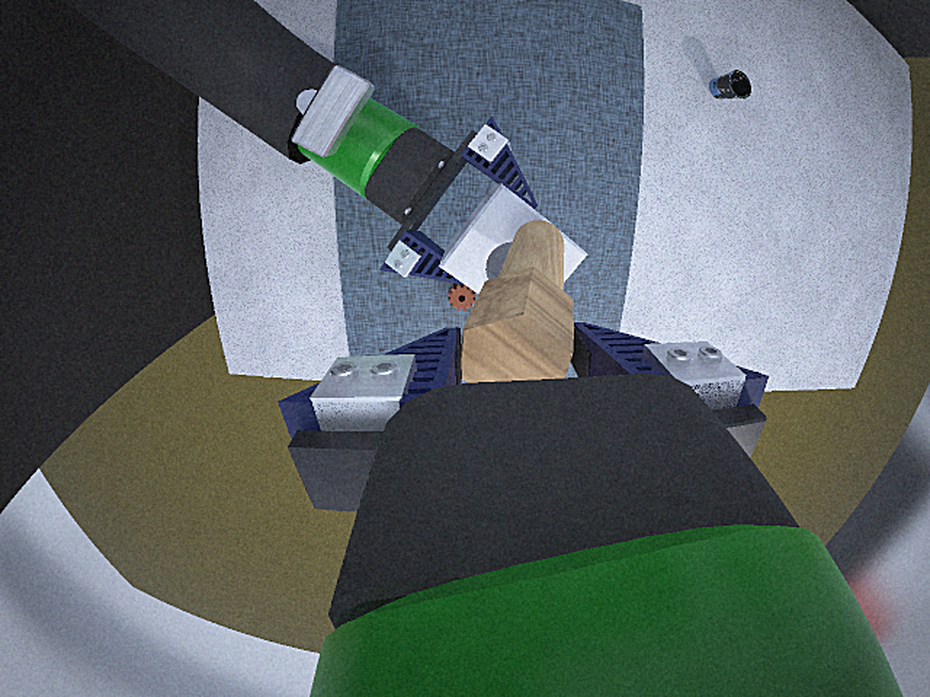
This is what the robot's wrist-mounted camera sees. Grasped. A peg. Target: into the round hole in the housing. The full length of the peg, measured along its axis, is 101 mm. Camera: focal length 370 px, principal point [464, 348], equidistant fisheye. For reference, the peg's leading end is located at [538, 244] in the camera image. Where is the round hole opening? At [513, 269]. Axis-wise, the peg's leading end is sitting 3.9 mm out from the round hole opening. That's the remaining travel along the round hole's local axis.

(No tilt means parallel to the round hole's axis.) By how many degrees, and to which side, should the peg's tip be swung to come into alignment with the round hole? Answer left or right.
12.9 degrees, left
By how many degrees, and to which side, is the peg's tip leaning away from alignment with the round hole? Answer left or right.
12.9 degrees, right
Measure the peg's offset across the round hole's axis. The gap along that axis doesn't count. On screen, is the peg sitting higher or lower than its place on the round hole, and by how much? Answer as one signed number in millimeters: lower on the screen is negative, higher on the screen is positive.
+14.8 mm
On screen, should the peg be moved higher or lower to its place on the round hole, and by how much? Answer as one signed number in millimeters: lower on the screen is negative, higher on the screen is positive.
-14.8 mm
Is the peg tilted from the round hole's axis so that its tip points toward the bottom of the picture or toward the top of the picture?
up
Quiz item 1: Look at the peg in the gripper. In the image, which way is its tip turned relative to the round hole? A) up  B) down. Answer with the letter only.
A
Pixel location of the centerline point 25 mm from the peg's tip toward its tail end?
[535, 262]
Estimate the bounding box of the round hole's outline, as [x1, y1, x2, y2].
[485, 242, 540, 295]
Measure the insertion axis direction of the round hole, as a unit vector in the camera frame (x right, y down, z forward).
[0.02, -0.43, 0.90]
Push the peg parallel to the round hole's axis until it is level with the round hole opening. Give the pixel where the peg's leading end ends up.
[537, 242]
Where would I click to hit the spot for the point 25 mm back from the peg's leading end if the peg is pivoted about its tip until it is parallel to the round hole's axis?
[548, 253]
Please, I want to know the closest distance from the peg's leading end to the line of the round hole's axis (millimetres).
19.3
